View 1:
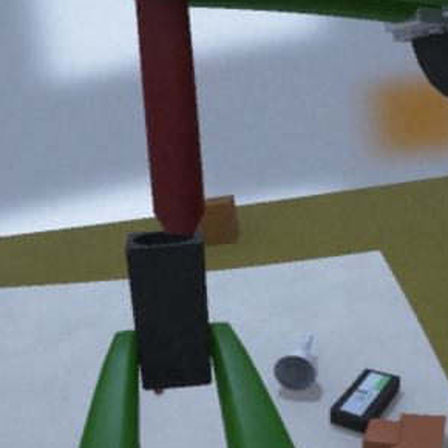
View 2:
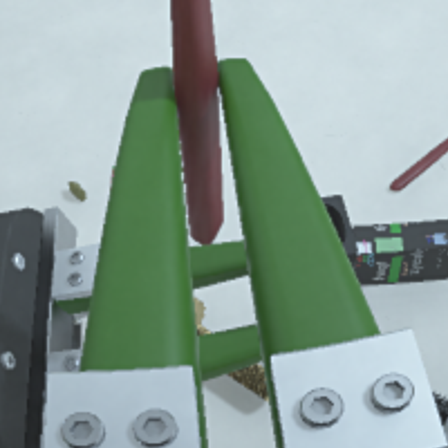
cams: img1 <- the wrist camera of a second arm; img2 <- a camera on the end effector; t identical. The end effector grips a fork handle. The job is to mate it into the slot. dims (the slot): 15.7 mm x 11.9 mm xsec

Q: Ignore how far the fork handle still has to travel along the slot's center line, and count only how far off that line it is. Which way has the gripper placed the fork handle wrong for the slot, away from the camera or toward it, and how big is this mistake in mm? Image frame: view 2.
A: Toward the camera, 7.6 mm.

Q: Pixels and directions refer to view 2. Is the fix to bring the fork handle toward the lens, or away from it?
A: Away from the lens, 7.6 mm.

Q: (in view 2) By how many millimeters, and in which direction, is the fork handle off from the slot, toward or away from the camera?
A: 7.6 mm toward the camera

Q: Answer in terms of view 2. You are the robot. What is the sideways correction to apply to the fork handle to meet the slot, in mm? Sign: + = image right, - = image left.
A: +26.9 mm

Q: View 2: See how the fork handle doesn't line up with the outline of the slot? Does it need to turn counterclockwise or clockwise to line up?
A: counterclockwise

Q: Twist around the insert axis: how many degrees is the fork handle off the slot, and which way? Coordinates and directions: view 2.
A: 28°, clockwise

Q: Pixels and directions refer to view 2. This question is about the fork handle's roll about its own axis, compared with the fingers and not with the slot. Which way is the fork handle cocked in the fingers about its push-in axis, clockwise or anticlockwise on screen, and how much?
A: clockwise, 28°
